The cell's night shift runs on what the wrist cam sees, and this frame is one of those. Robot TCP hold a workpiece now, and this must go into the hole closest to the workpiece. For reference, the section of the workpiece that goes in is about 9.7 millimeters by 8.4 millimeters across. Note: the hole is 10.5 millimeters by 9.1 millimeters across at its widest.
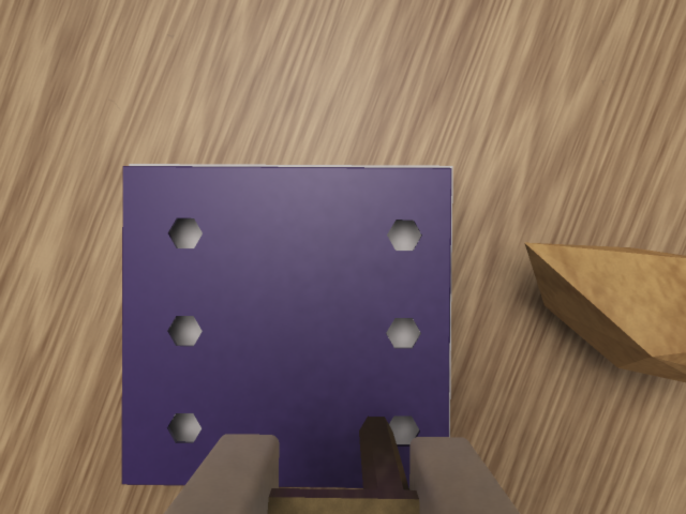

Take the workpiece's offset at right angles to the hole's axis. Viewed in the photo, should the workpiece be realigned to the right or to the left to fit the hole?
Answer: Right
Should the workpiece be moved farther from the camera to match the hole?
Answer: Yes
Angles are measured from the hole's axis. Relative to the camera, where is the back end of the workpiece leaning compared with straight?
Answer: Toward the camera
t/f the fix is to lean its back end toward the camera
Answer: false
